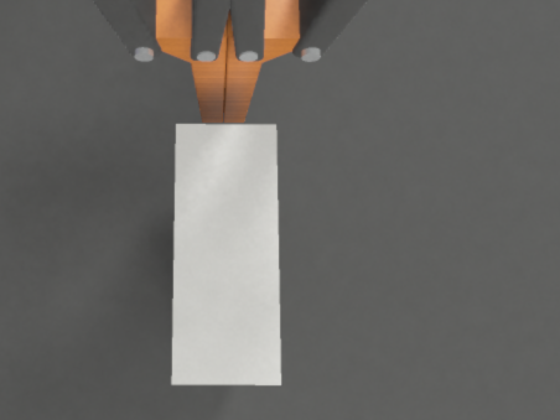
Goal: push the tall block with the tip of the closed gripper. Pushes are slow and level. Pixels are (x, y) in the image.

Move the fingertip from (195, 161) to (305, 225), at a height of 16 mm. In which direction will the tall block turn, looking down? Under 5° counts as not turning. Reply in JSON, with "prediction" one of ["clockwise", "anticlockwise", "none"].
{"prediction": "clockwise"}
